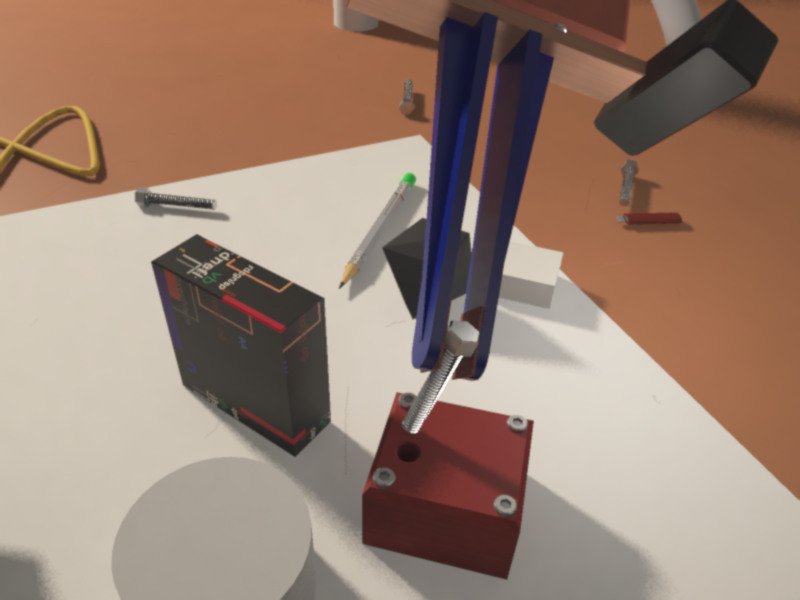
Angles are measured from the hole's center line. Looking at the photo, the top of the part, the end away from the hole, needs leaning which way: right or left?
left
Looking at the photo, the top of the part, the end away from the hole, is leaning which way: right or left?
right
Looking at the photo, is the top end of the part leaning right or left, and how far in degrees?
Right, 19°
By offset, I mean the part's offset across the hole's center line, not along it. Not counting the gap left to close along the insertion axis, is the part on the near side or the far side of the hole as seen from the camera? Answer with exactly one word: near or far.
far
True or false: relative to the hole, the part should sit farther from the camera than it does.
False
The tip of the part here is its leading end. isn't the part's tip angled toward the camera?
yes
